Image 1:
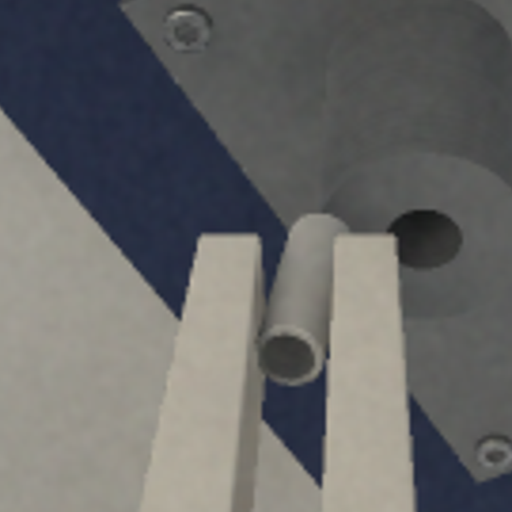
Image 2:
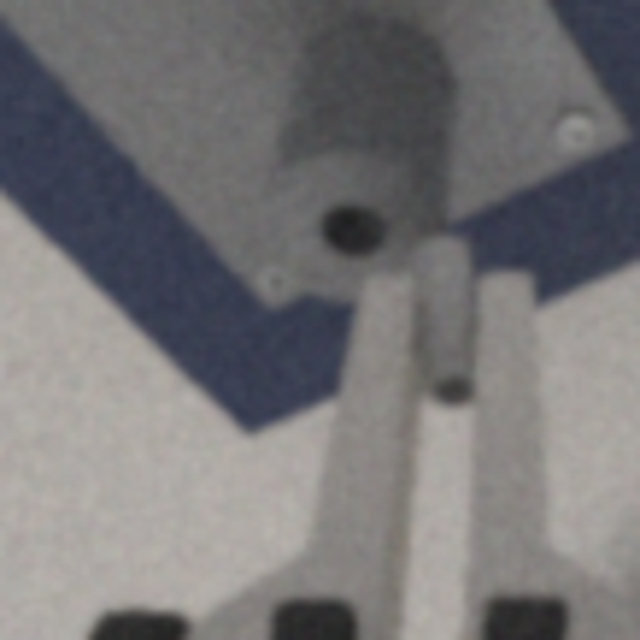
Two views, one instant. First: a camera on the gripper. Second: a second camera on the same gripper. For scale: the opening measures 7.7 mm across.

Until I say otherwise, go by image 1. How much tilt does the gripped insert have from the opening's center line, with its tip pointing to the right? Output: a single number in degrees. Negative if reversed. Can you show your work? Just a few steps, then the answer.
Tip at (321, 241)
10 mm back along its center line: (305, 297)
If it were straight, that would be at (317, 309)
The difference has a component of 11.9 px to the left
At about 10.68 px/mm, that's 11.9 / 10.68 = 1.1 mm
Its rear end leans asin(1.1 / 10) = 6° that way, so its tip points to the right
So: 6
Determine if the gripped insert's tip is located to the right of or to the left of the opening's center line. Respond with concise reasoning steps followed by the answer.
Tip at (321, 241), opening at (423, 239)
Gap along the axis ≈ 2.5 mm
Pushed straight in, it lands at (322, 224)
Its miss has a component of 102.0 px to the left
Scale that way ≈ 10.04 px/mm
Offset = 102.0 / 10.04 = 10.2 mm
So: left
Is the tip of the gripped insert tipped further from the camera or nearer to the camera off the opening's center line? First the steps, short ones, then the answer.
Tip at (321, 241)
10 mm back along its center line: (305, 297)
If it were straight, that would be at (317, 309)
The difference has a component of 10.6 px nearer to the camera
At about 8.05 px/mm, that's 10.6 / 8.05 = 1.3 mm
Its rear end leans asin(1.3 / 10) = 7° that way, so its tip points further from the camera
So: further
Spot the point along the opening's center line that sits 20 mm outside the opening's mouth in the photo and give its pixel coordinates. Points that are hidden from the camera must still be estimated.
(424, 379)
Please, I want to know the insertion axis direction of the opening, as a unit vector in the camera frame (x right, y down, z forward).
[0.00, -0.68, 0.73]
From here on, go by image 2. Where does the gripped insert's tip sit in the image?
(442, 255)
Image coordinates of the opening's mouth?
(353, 230)
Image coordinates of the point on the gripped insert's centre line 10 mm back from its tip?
(448, 322)
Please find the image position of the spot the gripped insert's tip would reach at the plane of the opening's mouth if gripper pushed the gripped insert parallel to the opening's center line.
(443, 242)
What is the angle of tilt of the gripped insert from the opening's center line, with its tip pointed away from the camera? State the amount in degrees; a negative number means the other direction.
-7
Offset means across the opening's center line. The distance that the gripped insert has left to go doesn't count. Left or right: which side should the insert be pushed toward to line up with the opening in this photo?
left
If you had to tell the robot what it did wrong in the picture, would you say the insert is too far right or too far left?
I'd say it's too far right.
